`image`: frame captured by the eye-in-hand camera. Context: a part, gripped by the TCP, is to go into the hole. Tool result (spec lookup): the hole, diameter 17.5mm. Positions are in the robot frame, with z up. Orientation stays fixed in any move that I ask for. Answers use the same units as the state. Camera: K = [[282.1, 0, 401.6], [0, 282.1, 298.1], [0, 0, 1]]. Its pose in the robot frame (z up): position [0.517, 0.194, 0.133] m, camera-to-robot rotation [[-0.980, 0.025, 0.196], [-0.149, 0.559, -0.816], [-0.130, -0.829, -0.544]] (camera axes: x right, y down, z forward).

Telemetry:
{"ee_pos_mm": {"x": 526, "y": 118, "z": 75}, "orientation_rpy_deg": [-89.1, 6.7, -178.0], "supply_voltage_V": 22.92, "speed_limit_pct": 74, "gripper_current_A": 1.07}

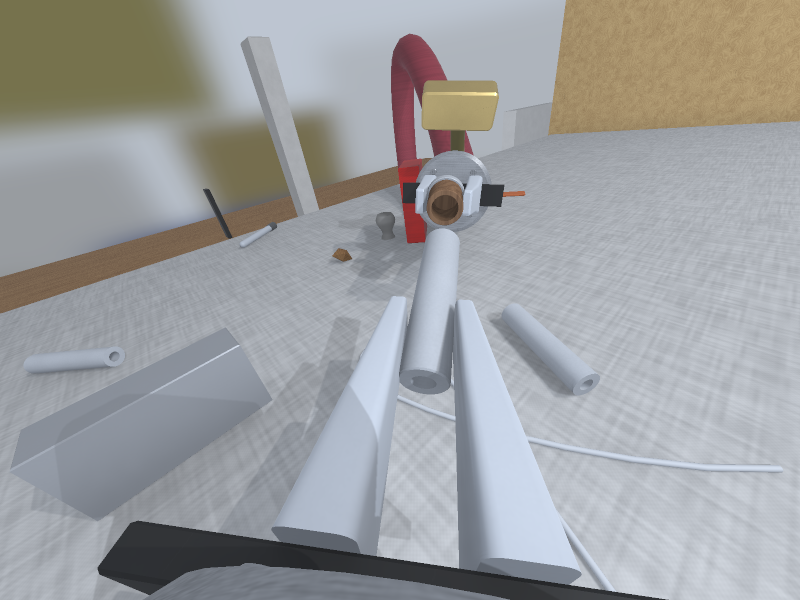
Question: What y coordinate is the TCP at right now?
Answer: 118
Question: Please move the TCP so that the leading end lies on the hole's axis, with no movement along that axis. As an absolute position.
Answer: {"x": 527, "y": 117, "z": 65}
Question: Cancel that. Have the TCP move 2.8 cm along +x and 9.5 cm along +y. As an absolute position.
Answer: {"x": 554, "y": 213, "z": 75}
